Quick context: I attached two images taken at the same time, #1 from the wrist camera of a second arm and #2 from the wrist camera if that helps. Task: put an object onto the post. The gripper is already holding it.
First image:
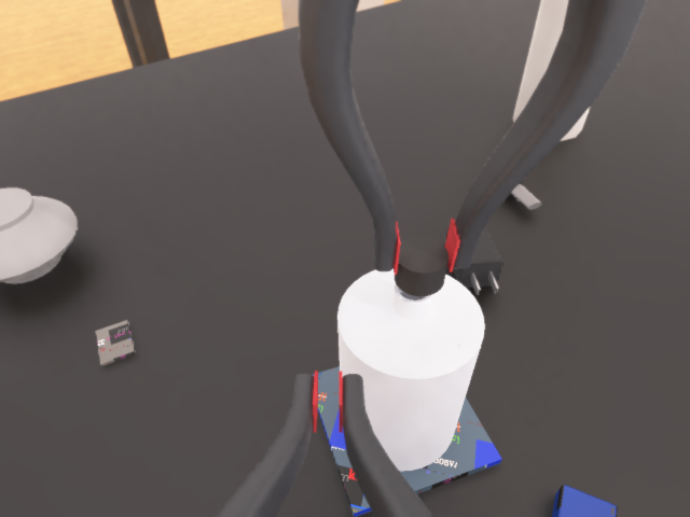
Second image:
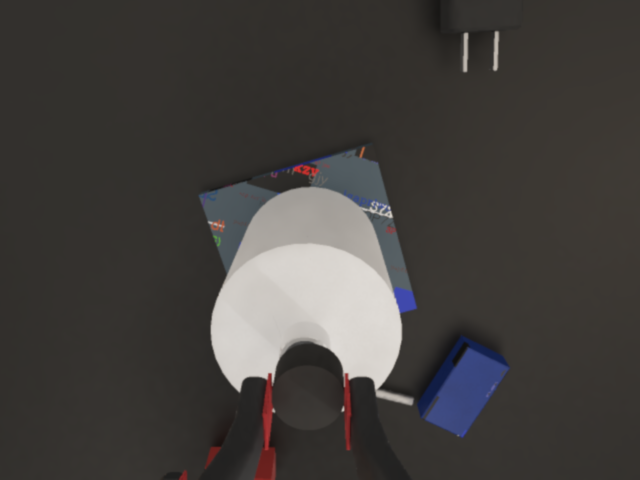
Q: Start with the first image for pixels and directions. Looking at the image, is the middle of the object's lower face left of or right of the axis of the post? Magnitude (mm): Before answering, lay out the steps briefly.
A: Leading end at (419, 278), post at (413, 288)
Gap along the axis ≈ 6.9 mm
Pushed straight on, it lands at (417, 289)
Its miss has a component of 4.1 px right
Scale that way ≈ 2.41 px/mm
Offset = 4.1 / 2.41 = 1.7 mm
So: right, 1.7 mm

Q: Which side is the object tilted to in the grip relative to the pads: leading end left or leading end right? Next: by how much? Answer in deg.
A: right, 1°

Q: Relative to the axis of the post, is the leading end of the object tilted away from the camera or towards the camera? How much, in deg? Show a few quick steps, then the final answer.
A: Leading end at (419, 278)
10 mm back along its center line: (421, 260)
If it were straight, that would be at (421, 260)
The difference has a component of 0.1 px towards the camera
At about 1.75 px/mm, that's 0.1 / 1.75 = 0.1 mm
Its tail end leans asin(0.1 / 10) = 1° that way, so its leading end points away from the camera
So: away, 1°
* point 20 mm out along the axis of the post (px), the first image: (417, 253)
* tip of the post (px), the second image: (304, 360)
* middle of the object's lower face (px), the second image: (309, 373)
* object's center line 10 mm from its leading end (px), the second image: (308, 391)
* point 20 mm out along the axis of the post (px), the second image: (302, 394)
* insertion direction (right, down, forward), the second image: [0.00, -0.29, 0.96]
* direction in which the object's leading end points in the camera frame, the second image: [0.01, -0.29, 0.96]
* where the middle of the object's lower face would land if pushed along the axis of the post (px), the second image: (309, 362)

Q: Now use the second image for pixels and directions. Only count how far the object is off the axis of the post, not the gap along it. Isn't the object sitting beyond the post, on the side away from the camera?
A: Yes

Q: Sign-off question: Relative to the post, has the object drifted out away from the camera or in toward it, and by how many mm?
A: Out away from the camera, 0.8 mm

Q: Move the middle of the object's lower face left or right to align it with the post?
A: left

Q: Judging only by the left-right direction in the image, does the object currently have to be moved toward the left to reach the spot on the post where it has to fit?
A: Yes
